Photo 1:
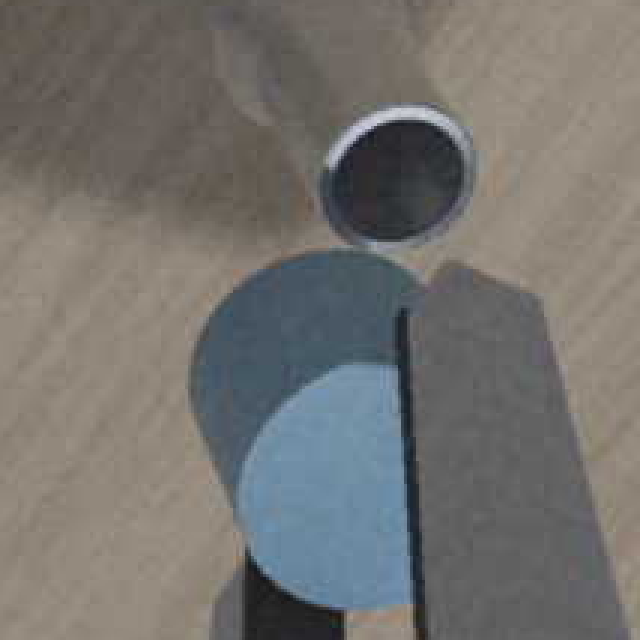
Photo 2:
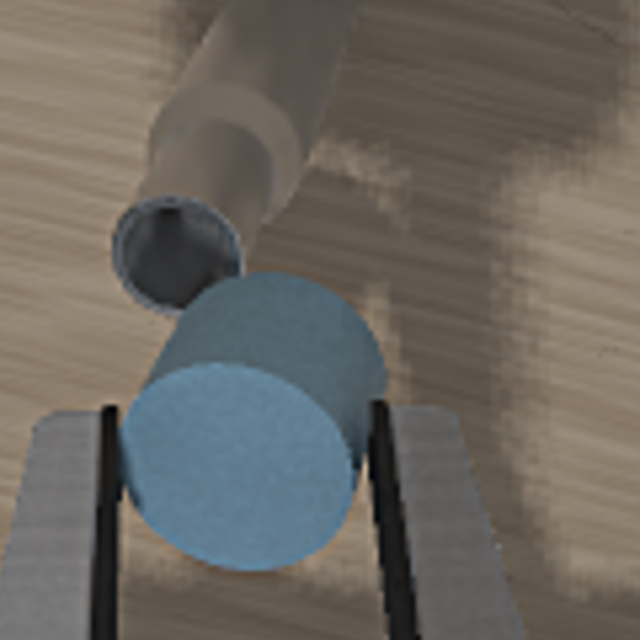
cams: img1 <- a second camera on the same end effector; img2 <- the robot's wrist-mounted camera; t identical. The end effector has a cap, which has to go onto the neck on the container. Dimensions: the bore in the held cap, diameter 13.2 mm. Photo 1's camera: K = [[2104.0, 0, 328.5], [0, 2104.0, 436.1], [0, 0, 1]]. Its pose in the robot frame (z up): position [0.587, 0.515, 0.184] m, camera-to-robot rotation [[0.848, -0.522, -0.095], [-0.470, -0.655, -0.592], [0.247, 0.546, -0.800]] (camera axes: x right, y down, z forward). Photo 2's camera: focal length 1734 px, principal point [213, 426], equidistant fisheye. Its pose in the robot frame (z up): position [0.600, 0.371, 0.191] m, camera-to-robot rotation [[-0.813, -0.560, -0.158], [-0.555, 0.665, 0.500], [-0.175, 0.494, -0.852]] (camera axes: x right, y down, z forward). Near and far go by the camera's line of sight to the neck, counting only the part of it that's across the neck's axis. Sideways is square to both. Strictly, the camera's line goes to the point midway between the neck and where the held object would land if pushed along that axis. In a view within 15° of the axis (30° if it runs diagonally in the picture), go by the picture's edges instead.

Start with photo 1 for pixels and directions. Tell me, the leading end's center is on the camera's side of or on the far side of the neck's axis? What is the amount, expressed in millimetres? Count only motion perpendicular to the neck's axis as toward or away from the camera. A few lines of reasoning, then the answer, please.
Photo 1: leading end at [319, 370], neck at [398, 181]
Photo 2: leading end at [277, 370], neck at [176, 258]
Let g be the gap along the axis, d the offset away from photo 1's camera, and s the offset to the right in photo 1
s ≈ -10.8 mm
In photo 1 it looks 7.9 mm out along the axis: 0.52 g + 0.85 d + 0.06 s = 7.9
In photo 2 it looks 4.7 mm out along the axis: 0.45 g - 0.86 d - 0.24 s = 4.7
Solving: g = 11.0 mm, d = 3.3 mm
=> Far side, 3.3 mm
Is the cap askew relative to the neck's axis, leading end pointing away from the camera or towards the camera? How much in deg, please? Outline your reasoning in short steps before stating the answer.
Leading end at [319, 370]
10 mm back along its center line: [359, 443]
If it were straight, that would be at [358, 452]
The difference has a component of 7.8 px towards the camera
At about 12.63 px/mm, that's 7.8 / 12.63 = 0.6 mm
Its back end leans asin(0.6 / 10) = 3° that way, so its leading end points away from the camera
=> Away, 3°
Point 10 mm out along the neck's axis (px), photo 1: [439, 249]
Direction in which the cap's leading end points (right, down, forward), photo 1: [-0.25, -0.49, 0.84]
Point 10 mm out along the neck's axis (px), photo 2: [152, 308]
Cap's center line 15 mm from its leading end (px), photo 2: [235, 468]
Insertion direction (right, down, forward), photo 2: [0.17, -0.49, 0.85]
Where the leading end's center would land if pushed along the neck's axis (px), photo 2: [295, 311]
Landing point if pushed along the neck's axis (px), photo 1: [281, 289]
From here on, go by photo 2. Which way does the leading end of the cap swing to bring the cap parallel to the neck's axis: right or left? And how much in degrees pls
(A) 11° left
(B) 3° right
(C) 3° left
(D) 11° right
C
